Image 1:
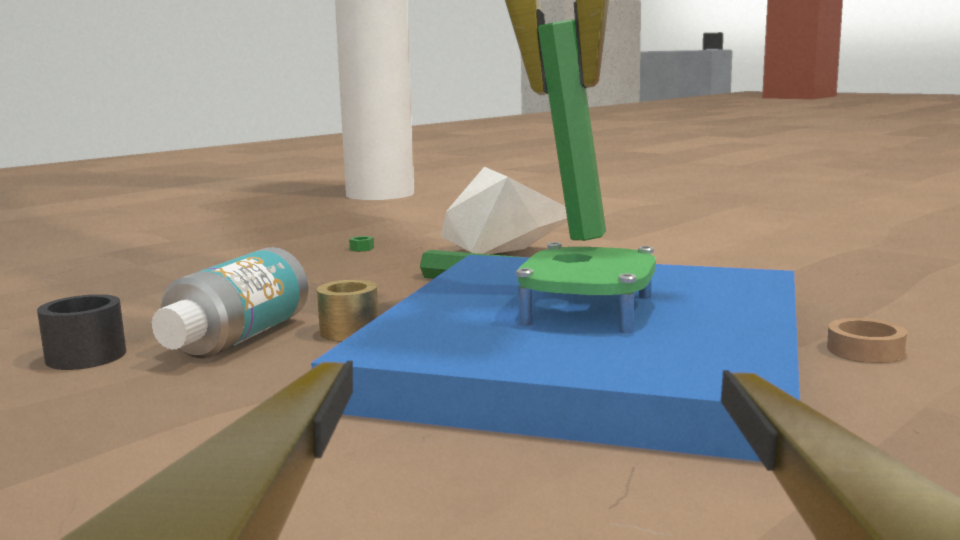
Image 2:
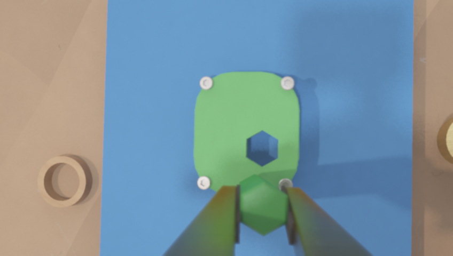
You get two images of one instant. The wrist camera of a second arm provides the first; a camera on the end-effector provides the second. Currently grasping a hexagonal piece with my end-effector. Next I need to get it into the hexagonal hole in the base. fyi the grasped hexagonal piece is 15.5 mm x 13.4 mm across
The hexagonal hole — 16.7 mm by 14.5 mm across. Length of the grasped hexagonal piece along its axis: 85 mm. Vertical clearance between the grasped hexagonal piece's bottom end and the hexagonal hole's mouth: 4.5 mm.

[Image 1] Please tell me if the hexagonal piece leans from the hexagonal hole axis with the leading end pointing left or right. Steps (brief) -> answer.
Leading end at (588, 236)
50 mm back along its center line: (570, 113)
If it were straight, that would be at (589, 111)
The difference has a component of 18.6 px left
At about 2.57 px/mm, that's 18.6 / 2.57 = 7.2 mm
Its tail end leans asin(7.2 / 50) = 8° that way, so its leading end points right
So: Right
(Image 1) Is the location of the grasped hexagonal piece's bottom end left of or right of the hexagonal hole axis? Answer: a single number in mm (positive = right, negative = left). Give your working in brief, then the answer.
Leading end at (588, 236), hexagonal hole at (572, 258)
Gap along the axis ≈ 4.5 mm
Pushed straight in, it lands at (588, 247)
Its miss has a component of 16.2 px right
Scale that way ≈ 2.54 px/mm
Offset = 16.2 / 2.54 = 6.4 mm
So: 6.4
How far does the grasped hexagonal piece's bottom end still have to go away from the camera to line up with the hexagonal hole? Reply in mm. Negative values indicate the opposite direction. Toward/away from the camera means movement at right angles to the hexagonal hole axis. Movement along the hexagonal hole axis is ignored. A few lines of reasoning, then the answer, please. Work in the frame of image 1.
Leading end at (588, 236), hexagonal hole at (572, 258)
Gap along the axis ≈ 4.5 mm
Pushed straight in, it lands at (588, 247)
Its miss has a component of 10.2 px farther from the camera
Scale that way ≈ 0.57 px/mm
Offset = 10.2 / 0.57 = 17.9 mm
So: -17.9
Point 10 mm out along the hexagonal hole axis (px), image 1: (572, 232)
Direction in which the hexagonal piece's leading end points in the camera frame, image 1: [0.17, 0.96, 0.21]
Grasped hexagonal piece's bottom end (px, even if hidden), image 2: (254, 191)
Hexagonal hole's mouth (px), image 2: (261, 148)
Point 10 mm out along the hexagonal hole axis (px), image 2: (259, 148)
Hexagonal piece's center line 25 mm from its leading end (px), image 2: (256, 195)
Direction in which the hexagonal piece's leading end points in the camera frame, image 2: [0.02, 0.06, 1.00]
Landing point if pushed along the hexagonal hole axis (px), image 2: (255, 190)
